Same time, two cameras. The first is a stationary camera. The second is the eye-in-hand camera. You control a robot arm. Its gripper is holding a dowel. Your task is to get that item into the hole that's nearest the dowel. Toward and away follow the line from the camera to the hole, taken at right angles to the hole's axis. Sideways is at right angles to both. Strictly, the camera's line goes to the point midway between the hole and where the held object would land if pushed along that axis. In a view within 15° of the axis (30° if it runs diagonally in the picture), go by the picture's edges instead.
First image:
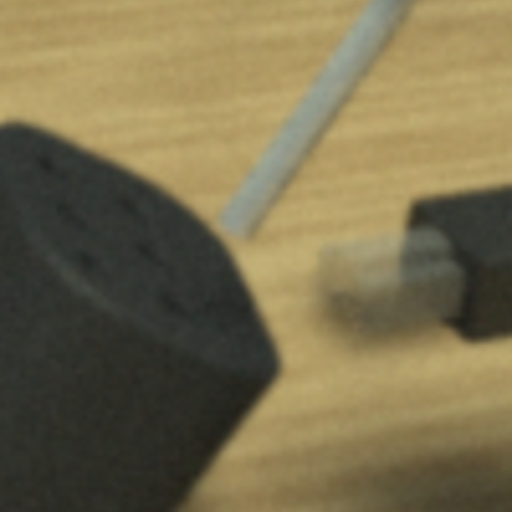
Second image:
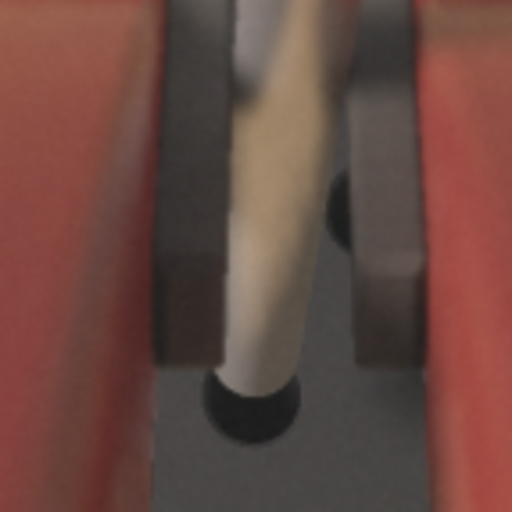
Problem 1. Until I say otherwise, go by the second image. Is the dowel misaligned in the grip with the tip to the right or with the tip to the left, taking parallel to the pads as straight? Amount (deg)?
Left, 2°
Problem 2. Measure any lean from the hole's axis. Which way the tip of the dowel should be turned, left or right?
It should be turned to the right.
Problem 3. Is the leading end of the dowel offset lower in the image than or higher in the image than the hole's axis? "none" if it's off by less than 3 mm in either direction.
none
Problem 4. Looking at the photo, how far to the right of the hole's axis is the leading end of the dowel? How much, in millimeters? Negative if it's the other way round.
0
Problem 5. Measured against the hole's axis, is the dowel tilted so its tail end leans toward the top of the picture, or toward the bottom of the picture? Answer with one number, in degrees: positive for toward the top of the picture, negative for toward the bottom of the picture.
2
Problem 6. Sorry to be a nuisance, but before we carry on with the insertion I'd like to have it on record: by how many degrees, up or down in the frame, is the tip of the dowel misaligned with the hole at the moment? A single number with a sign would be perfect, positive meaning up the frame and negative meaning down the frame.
-2°
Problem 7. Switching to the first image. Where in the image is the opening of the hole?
(178, 305)
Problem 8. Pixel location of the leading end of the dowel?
(233, 229)
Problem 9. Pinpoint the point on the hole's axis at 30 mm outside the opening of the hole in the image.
(342, 84)
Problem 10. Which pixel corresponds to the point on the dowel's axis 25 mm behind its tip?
(368, 37)
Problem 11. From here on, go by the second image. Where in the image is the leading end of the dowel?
(255, 352)
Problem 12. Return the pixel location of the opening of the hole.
(254, 394)
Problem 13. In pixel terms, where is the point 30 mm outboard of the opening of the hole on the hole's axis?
(253, 271)
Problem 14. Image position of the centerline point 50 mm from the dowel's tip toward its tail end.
(296, 31)
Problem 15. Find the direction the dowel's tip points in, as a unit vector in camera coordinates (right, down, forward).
[-0.04, 0.41, 0.91]
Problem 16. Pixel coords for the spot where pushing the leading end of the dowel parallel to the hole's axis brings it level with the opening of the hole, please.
(255, 390)
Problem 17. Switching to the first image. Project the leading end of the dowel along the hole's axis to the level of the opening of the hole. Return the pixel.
(177, 304)
